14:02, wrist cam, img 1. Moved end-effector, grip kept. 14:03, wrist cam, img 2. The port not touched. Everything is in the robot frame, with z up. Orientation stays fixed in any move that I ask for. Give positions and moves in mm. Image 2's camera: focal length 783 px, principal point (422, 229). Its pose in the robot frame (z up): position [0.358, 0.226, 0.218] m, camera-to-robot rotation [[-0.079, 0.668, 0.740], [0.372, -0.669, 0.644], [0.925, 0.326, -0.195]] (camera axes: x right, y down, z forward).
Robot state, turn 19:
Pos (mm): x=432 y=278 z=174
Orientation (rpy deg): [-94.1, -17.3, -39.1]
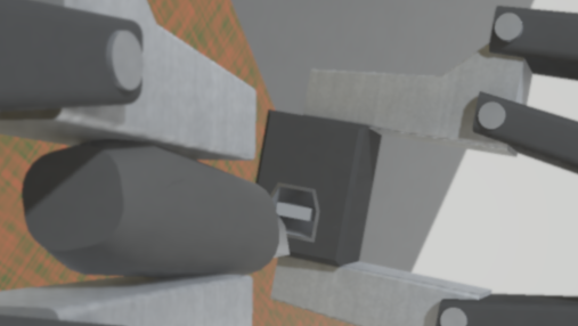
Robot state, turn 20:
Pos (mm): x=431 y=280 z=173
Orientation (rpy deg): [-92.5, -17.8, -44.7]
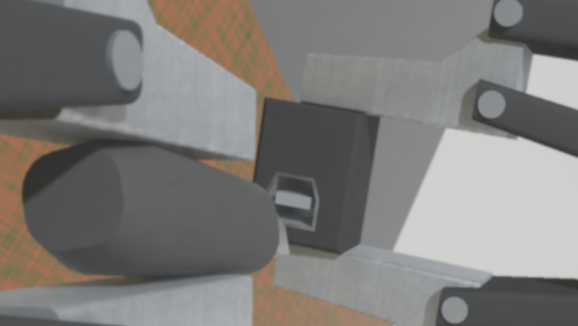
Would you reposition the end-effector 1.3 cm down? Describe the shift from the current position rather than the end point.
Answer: x=0 y=0 z=-13
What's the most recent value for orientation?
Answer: [-92.5, -17.8, -44.7]
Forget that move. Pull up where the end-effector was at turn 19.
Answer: x=432 y=278 z=174
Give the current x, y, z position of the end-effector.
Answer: x=431 y=280 z=173
